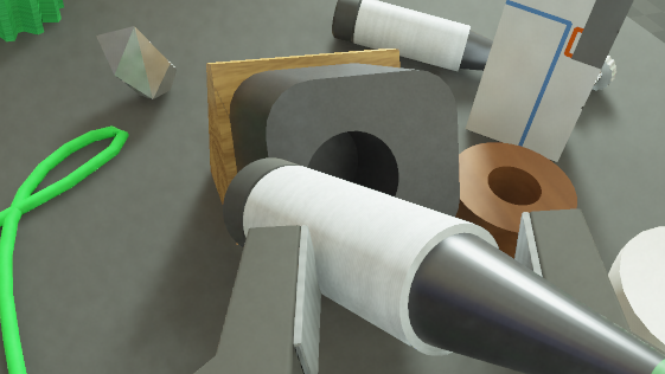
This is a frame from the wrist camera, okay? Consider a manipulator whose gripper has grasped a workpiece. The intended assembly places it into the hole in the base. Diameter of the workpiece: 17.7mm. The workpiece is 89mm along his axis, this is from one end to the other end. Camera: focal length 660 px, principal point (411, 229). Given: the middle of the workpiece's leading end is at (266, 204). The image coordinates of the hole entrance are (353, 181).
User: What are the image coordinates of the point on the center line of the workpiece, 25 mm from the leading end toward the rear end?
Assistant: (341, 239)
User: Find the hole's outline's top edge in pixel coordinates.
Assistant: (352, 131)
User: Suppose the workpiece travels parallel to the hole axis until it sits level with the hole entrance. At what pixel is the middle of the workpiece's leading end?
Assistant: (239, 181)
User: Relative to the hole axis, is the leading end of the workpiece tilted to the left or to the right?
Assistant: Left
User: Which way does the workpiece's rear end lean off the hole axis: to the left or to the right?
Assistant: Right
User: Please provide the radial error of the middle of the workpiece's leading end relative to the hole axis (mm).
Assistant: 25.9
